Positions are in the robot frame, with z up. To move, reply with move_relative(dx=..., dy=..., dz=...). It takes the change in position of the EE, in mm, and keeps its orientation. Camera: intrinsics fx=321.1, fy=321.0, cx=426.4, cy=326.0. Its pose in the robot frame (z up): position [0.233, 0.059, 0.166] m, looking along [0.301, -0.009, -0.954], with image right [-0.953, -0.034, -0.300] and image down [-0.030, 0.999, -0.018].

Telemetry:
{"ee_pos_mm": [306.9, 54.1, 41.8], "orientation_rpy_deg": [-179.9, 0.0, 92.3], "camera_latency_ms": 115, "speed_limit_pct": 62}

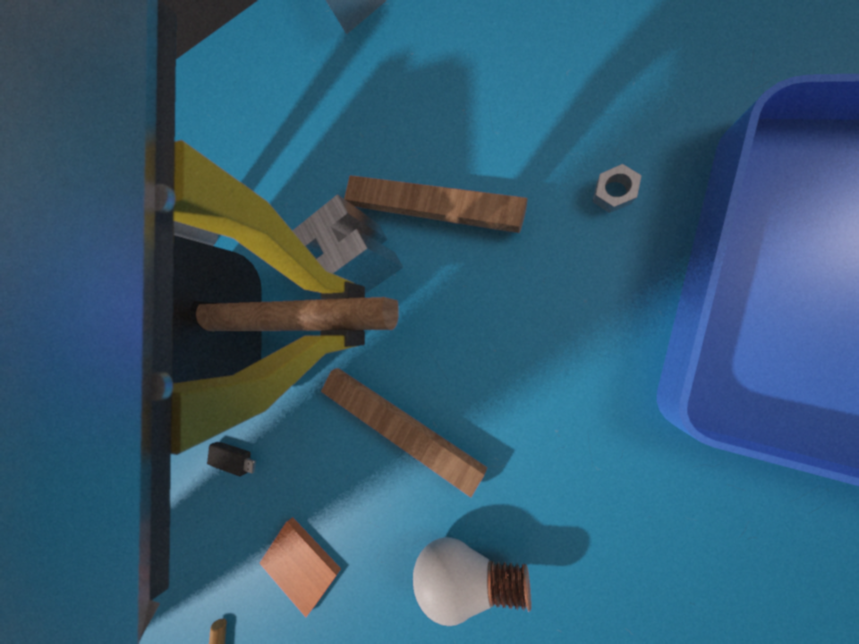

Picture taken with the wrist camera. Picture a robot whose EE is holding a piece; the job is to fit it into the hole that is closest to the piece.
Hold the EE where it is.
move_relative(dx=0.0, dy=0.0, dz=0.0)

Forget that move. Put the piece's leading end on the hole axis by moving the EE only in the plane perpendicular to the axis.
move_relative(dx=0.1, dy=-1.9, dz=-2.6)
